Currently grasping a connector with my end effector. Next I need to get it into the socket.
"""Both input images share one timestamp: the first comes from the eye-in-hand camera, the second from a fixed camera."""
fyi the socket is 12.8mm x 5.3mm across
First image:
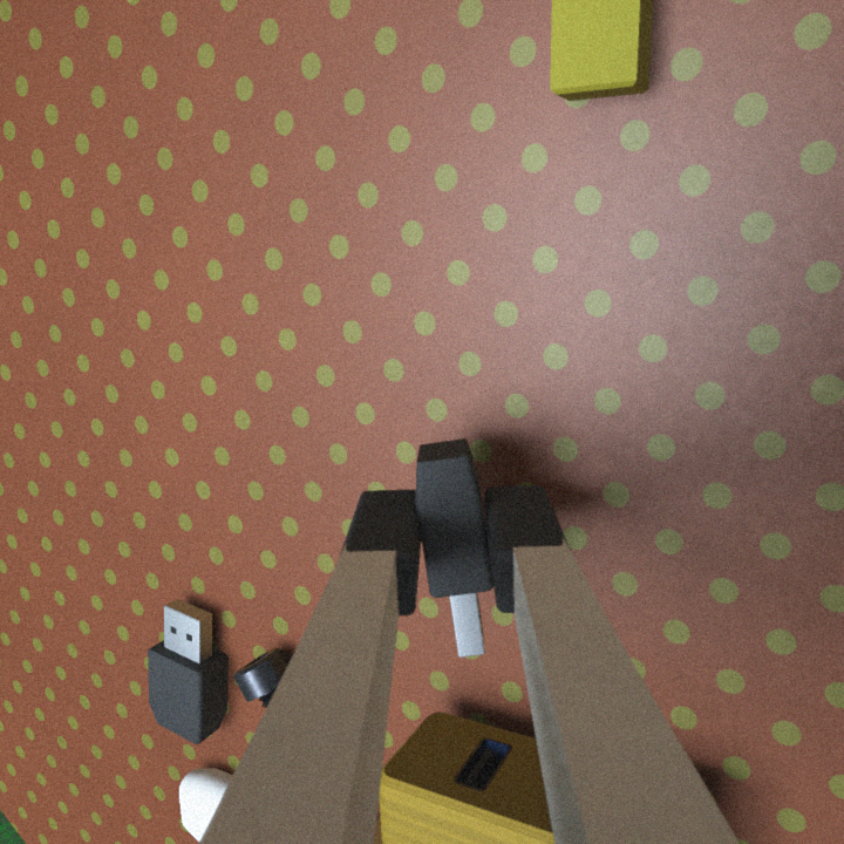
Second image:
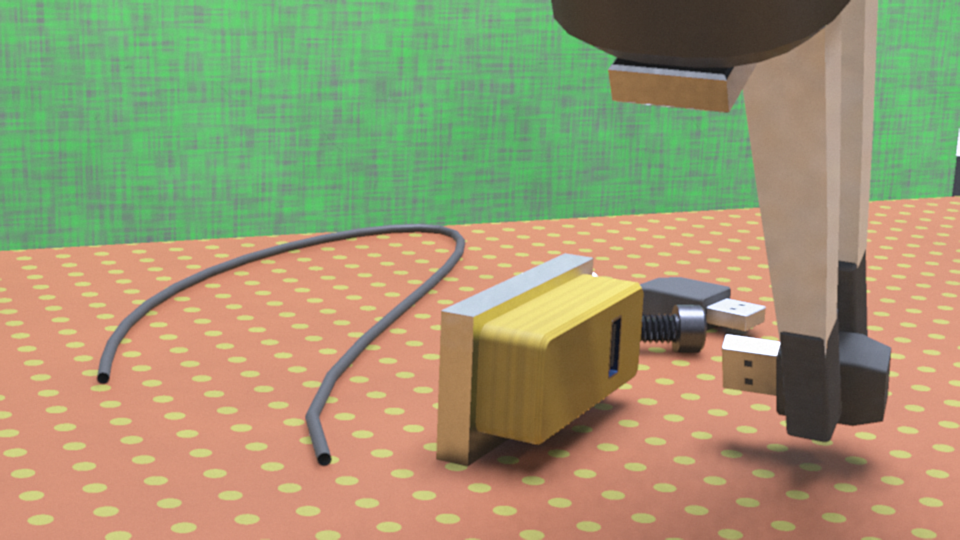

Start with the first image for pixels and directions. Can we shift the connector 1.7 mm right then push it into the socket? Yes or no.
No. Swing the connector's tail end 6° right and 3° toward the camera, pivoting on its tip. Turn it 27° clockwise, as seen from its tail end. Then make that move, and guide it straight in.
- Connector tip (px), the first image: [470, 640]
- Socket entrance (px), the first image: [483, 763]
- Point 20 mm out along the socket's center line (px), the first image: [481, 663]
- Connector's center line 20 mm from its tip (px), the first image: [454, 530]
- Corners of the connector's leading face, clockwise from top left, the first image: [457, 626], [482, 623], [485, 655], [458, 658]
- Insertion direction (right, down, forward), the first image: [0.04, 0.97, 0.23]
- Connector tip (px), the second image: [724, 361]
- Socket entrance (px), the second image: [615, 347]
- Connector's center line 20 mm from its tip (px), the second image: [818, 375]
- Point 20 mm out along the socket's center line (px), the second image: [701, 362]
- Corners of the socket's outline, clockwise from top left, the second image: [612, 322], [621, 316], [617, 371], [608, 377]
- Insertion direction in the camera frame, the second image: [-0.88, -0.14, 0.44]
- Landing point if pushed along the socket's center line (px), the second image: [617, 342]
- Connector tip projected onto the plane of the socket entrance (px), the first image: [474, 763]
